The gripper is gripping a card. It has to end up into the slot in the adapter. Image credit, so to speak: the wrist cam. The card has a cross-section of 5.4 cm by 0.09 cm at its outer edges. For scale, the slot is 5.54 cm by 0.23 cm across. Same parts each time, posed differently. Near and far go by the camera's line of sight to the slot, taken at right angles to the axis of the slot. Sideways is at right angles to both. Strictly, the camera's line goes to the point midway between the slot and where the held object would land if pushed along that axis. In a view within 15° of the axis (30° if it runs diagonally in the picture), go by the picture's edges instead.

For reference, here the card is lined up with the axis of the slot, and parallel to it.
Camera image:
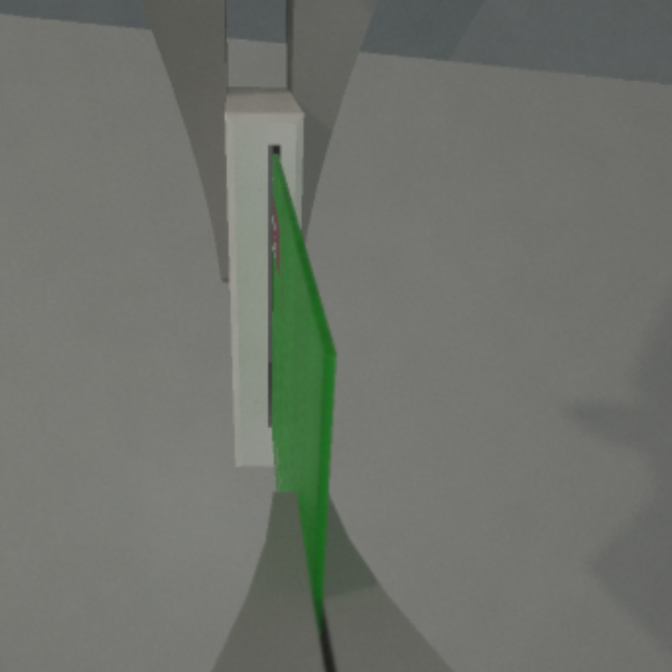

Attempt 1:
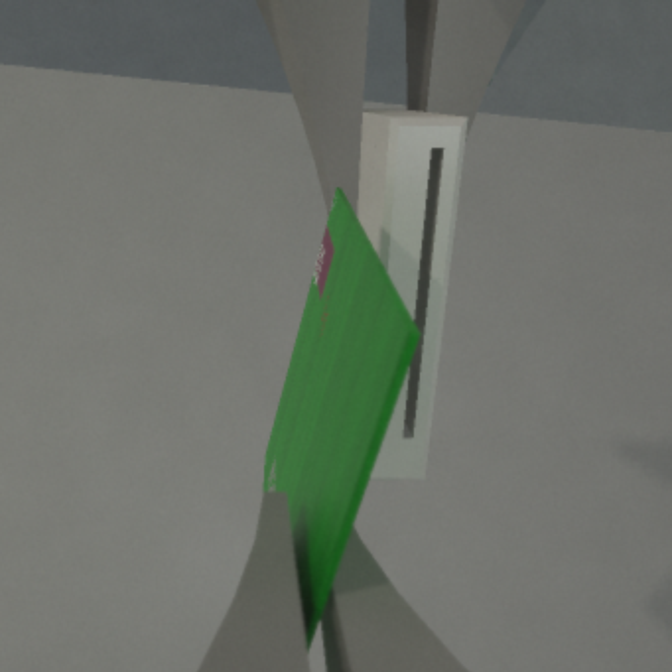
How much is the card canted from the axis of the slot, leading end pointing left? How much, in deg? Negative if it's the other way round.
-3

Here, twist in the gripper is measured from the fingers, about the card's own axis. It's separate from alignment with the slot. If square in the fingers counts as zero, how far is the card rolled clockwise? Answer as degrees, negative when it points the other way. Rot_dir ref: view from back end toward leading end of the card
14
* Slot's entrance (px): (421, 307)
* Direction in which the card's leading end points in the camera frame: [0.00, -0.49, 0.87]

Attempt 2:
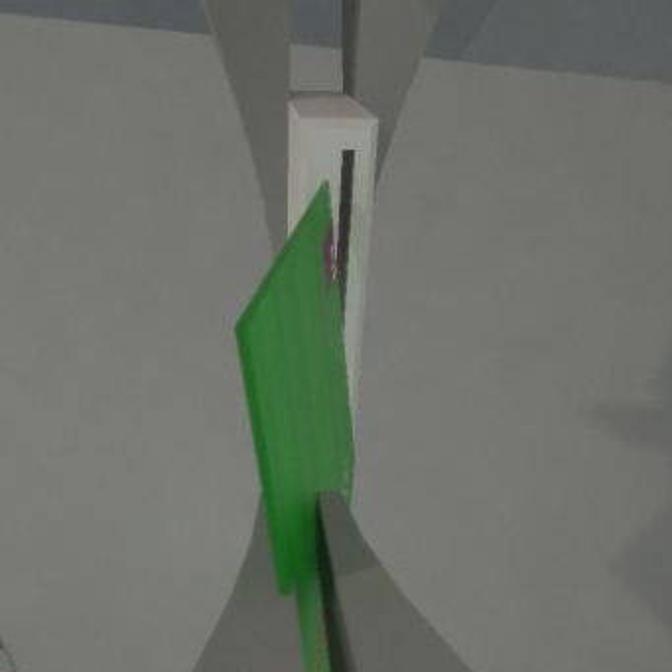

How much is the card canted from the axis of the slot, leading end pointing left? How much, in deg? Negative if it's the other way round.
-8

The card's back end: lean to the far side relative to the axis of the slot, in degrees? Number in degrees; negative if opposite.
-7

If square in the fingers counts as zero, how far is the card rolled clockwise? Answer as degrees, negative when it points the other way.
-8

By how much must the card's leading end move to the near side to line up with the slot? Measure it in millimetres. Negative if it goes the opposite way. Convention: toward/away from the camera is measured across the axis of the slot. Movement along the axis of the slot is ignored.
3.2
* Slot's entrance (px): (339, 306)
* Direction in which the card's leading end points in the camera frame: [0.12, -0.50, 0.86]

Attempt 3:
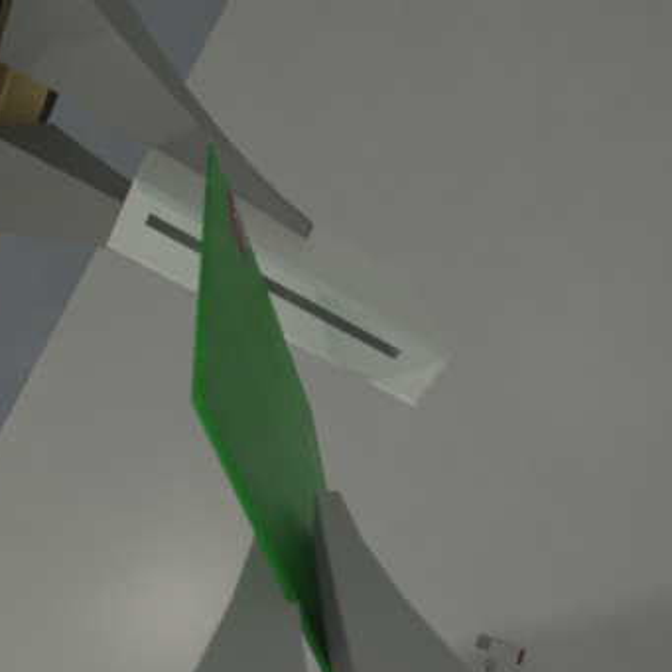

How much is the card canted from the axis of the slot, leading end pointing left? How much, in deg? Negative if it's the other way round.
0

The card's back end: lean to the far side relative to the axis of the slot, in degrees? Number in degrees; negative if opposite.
2

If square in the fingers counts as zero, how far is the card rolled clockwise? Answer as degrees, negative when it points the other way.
-20

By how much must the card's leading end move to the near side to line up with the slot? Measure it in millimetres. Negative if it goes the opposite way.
-1.6
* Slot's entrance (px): (281, 291)
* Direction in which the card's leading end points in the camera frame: [-0.07, -0.60, 0.80]

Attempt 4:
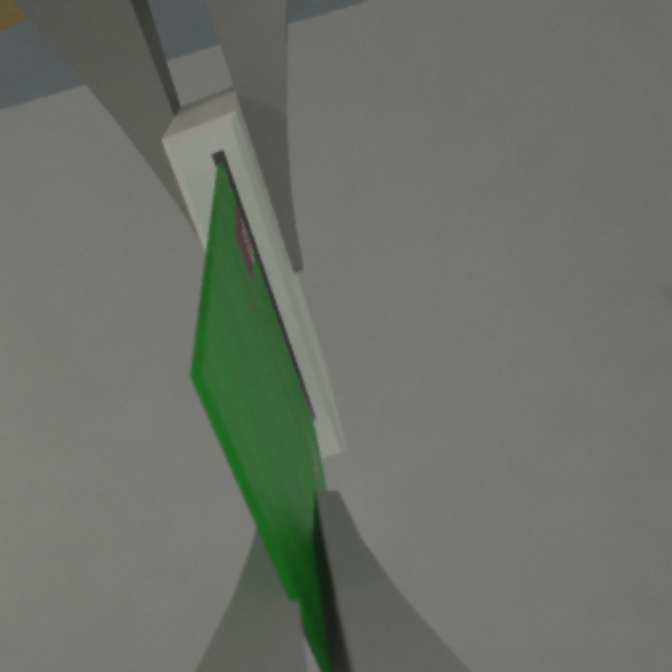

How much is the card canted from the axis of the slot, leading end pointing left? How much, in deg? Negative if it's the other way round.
0

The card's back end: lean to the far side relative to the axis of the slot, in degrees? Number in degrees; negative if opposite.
0

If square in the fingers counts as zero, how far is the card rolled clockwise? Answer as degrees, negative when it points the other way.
-19

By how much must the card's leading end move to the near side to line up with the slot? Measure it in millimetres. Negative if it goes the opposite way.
0.6
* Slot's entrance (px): (269, 301)
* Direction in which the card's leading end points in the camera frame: [-0.05, -0.56, 0.83]

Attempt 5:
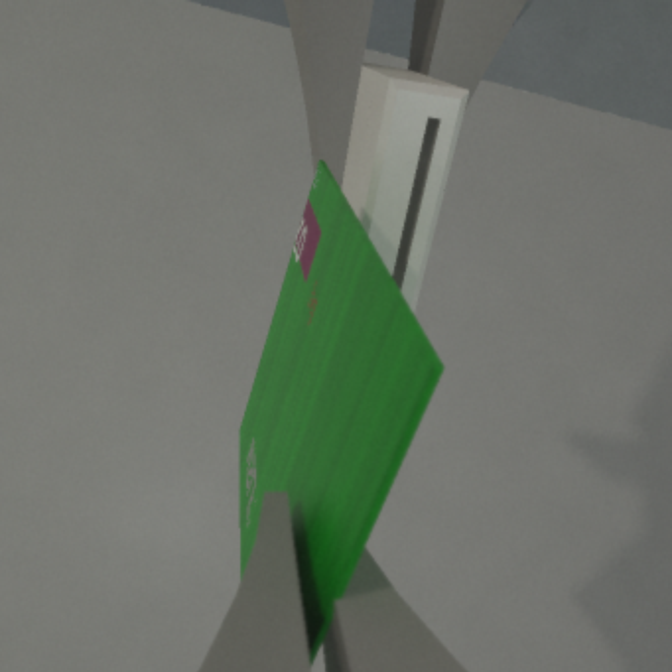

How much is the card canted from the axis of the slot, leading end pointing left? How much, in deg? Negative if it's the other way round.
0

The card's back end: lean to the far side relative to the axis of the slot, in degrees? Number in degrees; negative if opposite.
0

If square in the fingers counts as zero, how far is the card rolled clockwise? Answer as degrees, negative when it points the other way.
16
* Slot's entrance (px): (397, 282)
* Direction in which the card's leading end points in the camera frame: [-0.05, -0.56, 0.83]

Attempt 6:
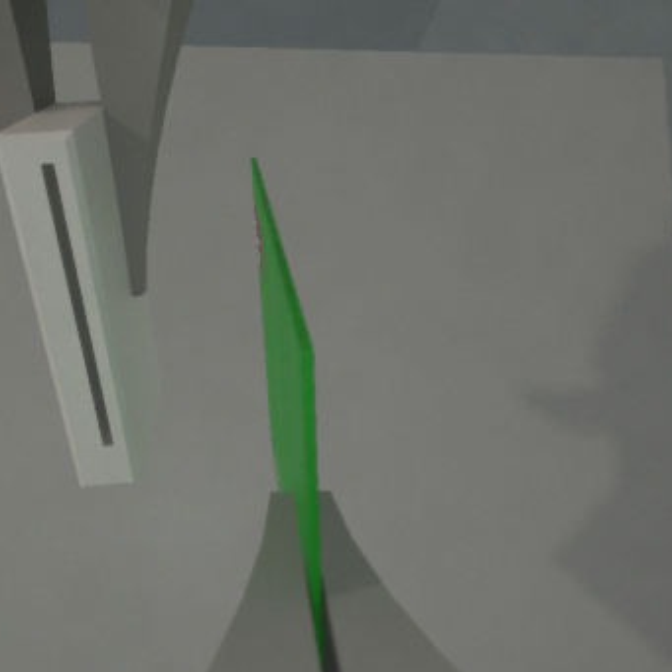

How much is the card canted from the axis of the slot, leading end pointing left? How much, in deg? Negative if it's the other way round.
1

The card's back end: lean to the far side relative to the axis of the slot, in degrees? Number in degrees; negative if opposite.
-1

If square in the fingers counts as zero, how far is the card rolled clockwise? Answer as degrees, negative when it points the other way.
-4

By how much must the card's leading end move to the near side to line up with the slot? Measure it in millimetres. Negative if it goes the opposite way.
-11.3
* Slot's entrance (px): (81, 320)
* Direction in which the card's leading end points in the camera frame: [-0.08, -0.55, 0.83]

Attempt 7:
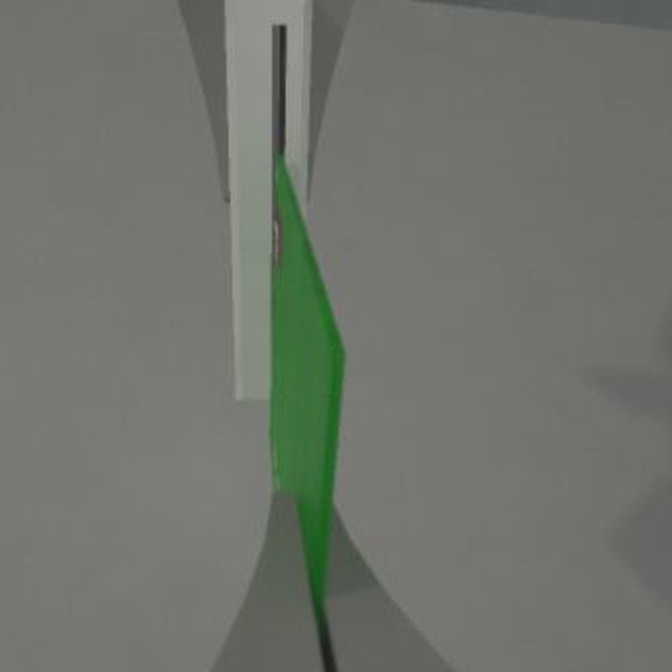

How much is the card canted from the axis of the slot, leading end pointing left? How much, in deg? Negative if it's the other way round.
1

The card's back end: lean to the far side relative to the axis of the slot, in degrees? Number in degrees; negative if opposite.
-1

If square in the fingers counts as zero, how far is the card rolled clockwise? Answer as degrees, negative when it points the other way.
1

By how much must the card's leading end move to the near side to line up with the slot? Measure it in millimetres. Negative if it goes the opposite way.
17.3
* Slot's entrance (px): (278, 211)
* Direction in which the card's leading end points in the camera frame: [-0.05, -0.56, 0.83]
